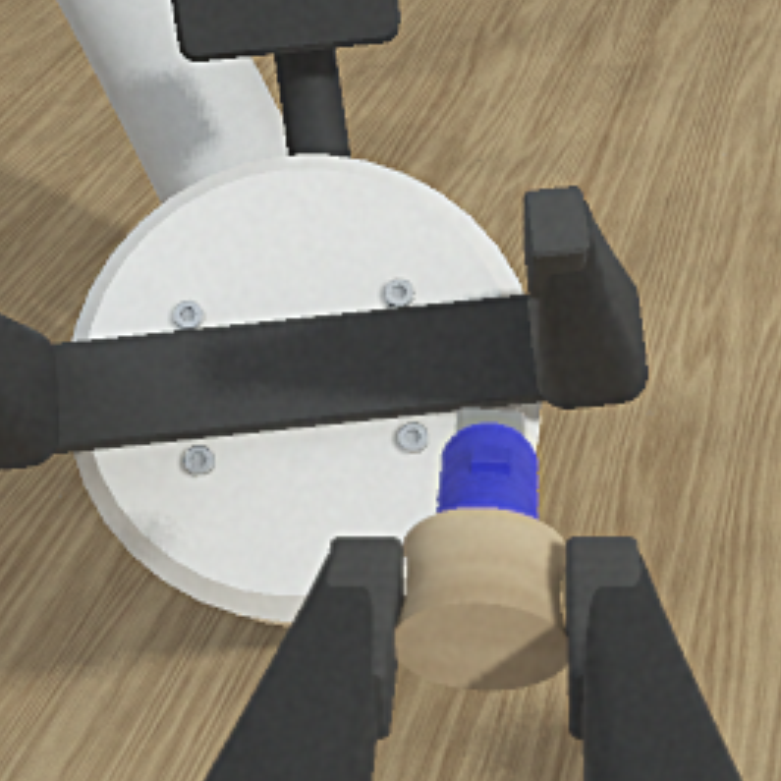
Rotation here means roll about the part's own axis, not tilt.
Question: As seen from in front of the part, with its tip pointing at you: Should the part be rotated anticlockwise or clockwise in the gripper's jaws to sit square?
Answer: clockwise

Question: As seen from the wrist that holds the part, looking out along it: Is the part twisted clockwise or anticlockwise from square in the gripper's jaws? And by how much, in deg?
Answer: clockwise, 5 degrees

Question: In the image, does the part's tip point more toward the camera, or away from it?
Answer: away
